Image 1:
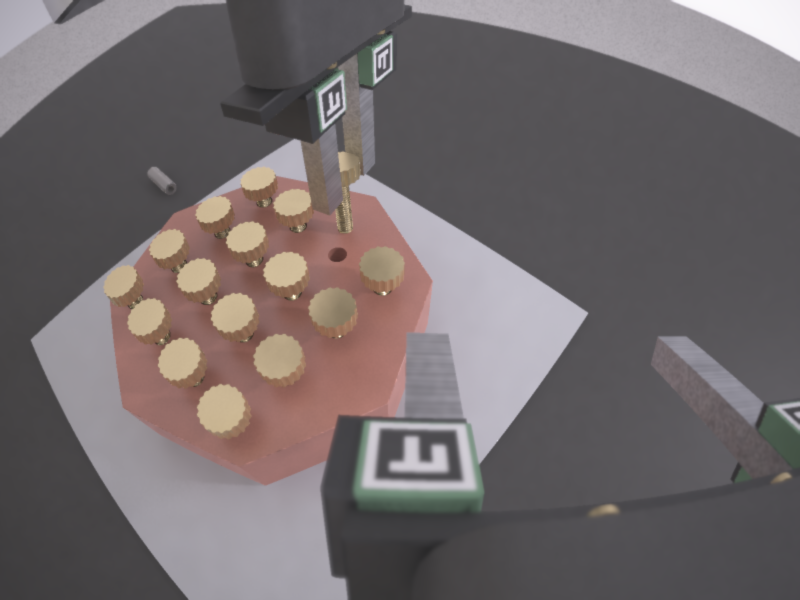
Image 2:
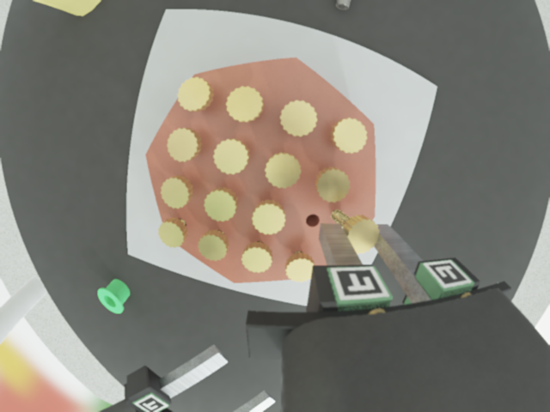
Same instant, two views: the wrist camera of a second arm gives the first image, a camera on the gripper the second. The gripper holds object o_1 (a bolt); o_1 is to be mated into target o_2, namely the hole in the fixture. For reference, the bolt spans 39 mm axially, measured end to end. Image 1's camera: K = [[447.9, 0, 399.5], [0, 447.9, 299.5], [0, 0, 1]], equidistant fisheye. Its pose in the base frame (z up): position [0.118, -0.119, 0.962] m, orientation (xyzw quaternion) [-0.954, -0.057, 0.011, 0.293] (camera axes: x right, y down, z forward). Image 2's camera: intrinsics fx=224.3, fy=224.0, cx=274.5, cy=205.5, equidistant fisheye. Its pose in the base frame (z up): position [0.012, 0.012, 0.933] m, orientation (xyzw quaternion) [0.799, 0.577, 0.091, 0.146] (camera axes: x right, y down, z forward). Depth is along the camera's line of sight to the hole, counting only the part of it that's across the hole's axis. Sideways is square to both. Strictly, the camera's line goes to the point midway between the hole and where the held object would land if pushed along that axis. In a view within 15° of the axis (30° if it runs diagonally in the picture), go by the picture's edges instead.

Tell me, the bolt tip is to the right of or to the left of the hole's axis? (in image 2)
right

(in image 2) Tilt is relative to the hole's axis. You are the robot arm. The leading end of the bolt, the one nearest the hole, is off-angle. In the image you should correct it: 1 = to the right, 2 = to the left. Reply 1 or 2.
1

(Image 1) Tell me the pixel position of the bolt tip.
(345, 229)

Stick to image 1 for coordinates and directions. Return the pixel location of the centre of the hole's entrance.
(337, 254)

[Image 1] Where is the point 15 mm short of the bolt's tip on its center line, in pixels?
(342, 204)

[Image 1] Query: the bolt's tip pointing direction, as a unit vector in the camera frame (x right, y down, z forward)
[0.01, 0.68, 0.73]

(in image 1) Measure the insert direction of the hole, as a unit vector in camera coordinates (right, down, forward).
[-0.01, 0.56, 0.83]

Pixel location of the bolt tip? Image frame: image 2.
(336, 215)

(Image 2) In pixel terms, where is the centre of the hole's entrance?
(312, 220)

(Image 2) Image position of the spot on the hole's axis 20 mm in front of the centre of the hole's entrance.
(317, 234)

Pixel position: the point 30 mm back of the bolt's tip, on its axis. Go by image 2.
(356, 231)

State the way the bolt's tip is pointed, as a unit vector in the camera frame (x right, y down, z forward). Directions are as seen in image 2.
[-0.11, -0.25, 0.96]

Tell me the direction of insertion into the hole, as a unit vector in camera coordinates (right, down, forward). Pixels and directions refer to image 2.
[0.02, -0.34, 0.94]

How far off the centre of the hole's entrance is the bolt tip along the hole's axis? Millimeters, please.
0.7 mm

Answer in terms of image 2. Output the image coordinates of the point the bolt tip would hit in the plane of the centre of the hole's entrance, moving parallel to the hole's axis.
(336, 214)

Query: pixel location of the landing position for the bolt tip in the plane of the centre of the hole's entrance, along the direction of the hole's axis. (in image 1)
(345, 230)
